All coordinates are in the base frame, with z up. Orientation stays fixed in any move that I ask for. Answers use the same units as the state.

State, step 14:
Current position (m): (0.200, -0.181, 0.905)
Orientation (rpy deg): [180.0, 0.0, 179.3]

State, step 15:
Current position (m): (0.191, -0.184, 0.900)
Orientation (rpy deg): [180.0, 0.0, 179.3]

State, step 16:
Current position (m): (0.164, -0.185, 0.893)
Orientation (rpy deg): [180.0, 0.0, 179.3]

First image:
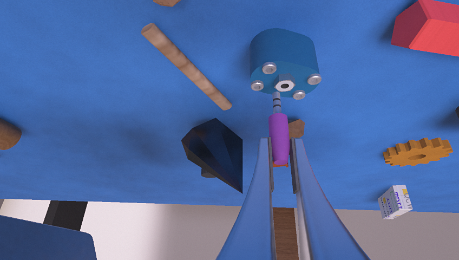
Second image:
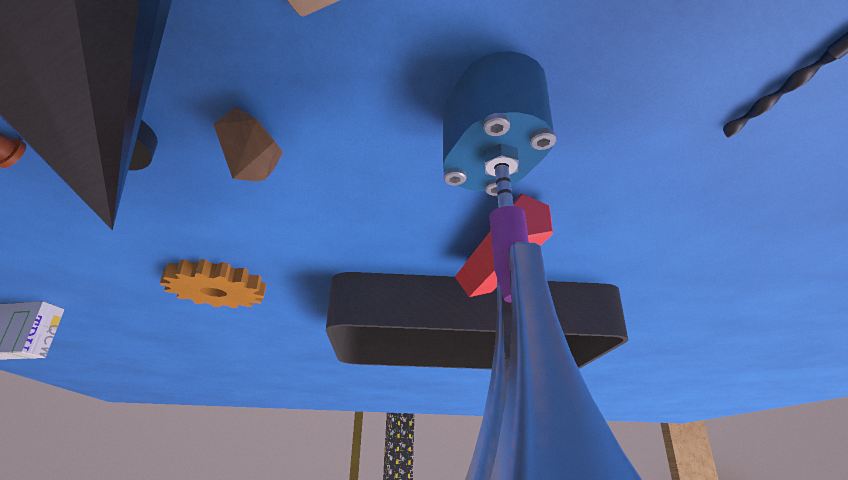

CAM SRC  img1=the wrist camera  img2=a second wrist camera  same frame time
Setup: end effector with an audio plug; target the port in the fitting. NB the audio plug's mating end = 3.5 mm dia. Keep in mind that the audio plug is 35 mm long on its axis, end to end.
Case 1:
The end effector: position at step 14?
(0.200, -0.181, 0.905)

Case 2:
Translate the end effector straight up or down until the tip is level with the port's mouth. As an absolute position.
(0.164, -0.185, 0.890)
